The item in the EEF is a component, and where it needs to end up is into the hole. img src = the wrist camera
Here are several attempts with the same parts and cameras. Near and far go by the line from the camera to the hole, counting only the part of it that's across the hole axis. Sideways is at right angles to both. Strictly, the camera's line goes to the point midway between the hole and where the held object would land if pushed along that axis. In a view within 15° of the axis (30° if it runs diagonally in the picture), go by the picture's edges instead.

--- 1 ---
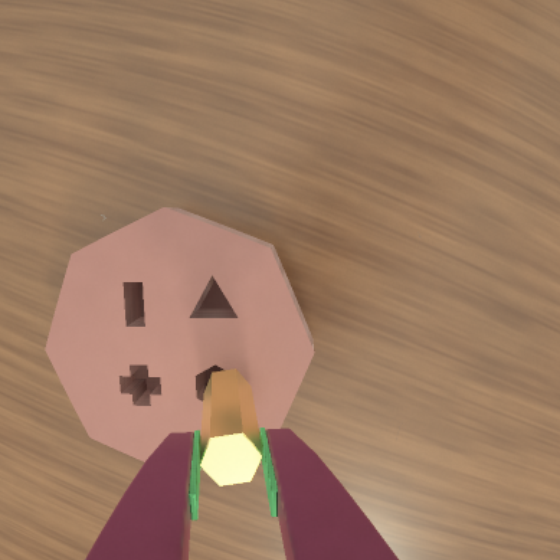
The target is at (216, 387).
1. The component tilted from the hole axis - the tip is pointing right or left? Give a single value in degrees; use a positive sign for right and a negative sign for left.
-8
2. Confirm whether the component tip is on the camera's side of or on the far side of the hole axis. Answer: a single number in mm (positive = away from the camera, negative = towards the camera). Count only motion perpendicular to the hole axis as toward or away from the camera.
-2.2
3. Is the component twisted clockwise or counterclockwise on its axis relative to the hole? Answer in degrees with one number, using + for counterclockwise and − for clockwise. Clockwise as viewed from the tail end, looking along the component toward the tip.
-23

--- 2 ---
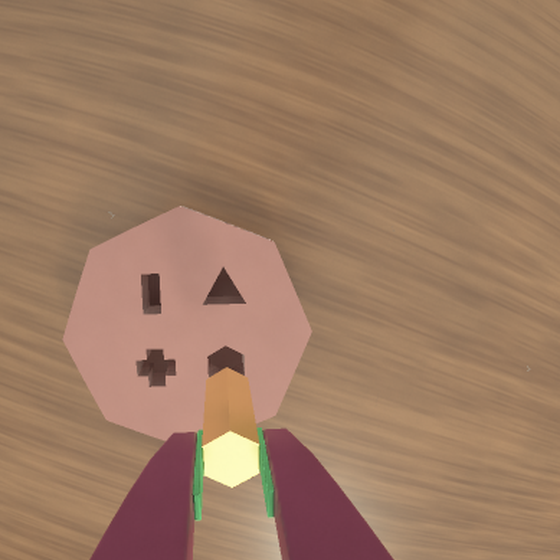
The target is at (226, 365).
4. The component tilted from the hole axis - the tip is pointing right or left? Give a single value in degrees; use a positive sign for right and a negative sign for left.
0
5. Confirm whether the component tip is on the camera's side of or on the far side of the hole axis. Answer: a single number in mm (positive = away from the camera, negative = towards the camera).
0.0
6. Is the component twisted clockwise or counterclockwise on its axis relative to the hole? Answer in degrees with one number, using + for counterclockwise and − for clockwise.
0
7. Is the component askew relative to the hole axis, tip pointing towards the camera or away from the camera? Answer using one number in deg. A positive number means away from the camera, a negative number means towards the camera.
0

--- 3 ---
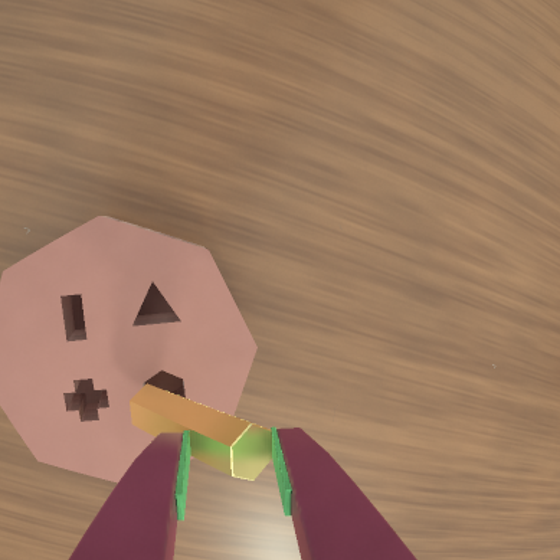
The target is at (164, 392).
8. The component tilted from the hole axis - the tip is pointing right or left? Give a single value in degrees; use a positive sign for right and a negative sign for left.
-32
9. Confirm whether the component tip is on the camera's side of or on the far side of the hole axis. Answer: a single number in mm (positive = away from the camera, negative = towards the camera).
1.3
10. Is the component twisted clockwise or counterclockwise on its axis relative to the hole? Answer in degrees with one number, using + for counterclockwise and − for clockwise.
-2
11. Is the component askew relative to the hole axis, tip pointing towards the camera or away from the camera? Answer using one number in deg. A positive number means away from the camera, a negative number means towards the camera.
5

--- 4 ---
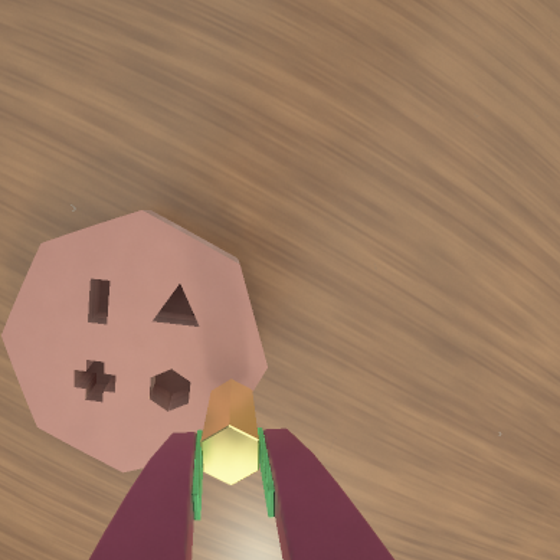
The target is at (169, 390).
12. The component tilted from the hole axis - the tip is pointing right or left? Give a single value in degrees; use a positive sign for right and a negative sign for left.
3
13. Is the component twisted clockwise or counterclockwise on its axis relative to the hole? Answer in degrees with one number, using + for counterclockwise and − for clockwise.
9
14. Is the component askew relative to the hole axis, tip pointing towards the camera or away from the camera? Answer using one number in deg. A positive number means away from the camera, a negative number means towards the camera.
6

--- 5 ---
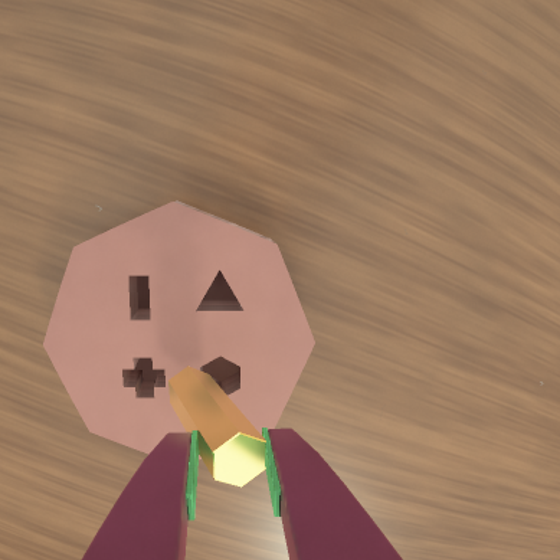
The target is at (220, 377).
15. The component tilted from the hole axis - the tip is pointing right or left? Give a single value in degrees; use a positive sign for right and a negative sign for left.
-18
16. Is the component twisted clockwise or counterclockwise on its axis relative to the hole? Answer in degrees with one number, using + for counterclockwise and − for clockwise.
2

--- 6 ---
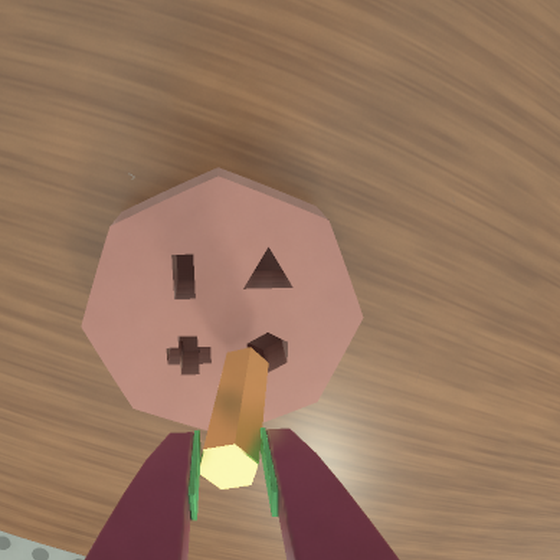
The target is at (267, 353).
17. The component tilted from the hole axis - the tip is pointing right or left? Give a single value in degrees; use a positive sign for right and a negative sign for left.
8
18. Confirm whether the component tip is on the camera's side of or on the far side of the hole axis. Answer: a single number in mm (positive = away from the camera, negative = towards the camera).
-1.7
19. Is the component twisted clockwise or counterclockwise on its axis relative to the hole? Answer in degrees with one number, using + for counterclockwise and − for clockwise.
-14
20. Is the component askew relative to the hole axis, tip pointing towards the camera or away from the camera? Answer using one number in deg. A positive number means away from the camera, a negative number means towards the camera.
1

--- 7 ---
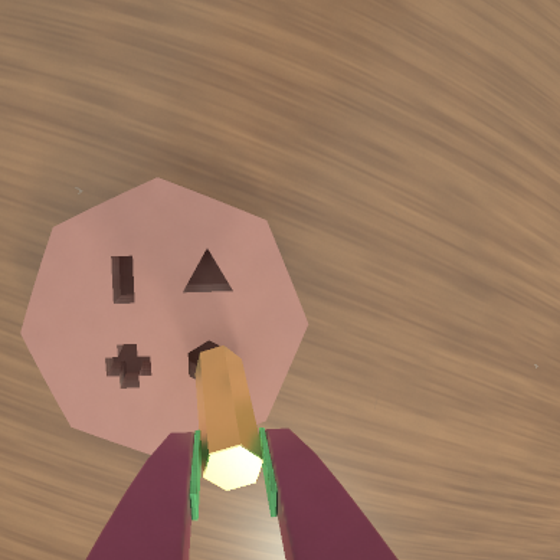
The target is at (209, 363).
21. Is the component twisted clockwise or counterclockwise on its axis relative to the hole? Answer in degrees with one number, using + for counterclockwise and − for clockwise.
-13
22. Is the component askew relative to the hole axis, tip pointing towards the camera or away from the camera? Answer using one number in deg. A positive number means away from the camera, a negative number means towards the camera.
-14

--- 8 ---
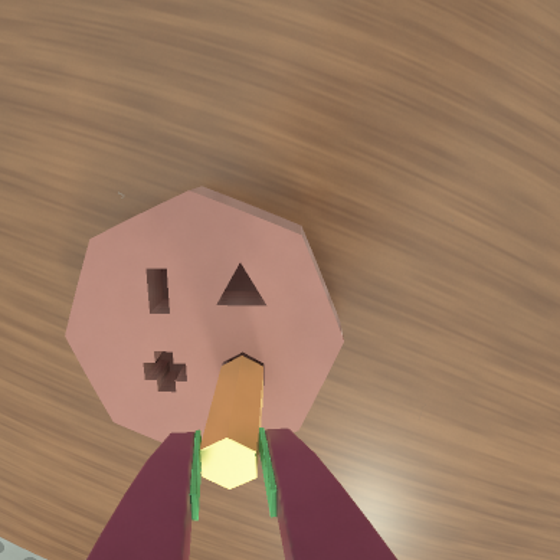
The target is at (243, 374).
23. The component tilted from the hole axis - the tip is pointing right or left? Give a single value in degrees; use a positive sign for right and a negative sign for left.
-2
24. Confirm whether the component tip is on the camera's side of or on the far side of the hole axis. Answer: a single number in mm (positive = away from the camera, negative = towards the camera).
-0.1
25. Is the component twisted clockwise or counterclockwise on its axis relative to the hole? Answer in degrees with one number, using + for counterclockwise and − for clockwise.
0
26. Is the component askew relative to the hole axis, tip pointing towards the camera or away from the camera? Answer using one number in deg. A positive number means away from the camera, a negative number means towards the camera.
0
